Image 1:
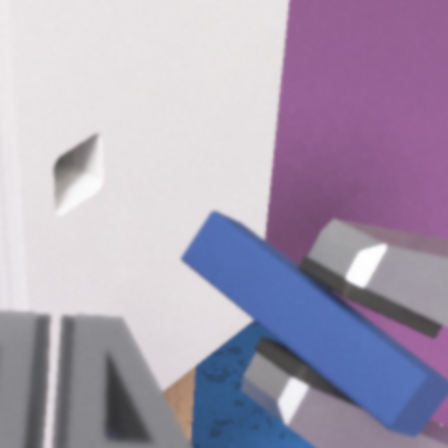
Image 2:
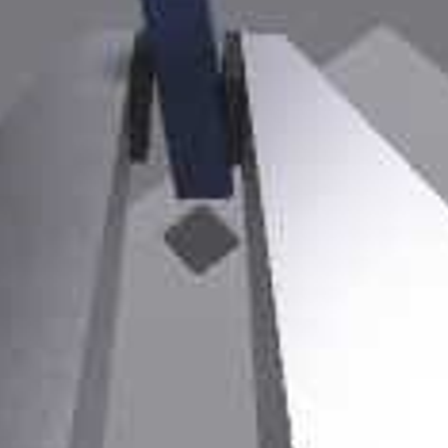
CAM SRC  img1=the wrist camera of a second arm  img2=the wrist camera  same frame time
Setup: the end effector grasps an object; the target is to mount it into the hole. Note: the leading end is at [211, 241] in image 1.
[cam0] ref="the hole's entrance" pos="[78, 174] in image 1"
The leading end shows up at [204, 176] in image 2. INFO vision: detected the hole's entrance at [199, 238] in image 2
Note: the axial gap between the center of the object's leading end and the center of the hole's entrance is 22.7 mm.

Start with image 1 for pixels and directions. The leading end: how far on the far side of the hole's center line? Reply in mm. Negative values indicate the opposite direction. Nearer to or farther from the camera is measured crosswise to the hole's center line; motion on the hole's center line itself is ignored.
+3.4
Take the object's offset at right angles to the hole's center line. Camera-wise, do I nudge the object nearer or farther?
nearer
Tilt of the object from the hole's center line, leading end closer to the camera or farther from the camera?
Farther
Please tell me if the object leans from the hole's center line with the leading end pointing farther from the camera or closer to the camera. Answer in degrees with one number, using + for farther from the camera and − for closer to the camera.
+6.7
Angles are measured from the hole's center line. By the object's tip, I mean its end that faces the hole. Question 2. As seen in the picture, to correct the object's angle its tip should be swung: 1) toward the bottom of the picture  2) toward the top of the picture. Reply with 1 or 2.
1
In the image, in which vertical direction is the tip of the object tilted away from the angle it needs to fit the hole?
Up
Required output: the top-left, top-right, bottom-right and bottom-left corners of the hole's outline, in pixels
[54, 161], [100, 132], [101, 185], [56, 215]
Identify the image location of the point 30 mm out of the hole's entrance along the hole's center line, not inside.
[241, 262]
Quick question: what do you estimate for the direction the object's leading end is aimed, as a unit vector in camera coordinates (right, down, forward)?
[-0.57, -0.61, 0.55]
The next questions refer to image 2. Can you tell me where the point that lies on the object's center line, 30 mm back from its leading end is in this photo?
[179, 22]
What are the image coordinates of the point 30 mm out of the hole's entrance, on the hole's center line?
[203, 126]
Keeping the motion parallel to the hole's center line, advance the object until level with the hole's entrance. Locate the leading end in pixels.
[201, 259]
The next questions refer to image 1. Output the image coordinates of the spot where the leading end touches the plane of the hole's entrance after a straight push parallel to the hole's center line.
[92, 176]
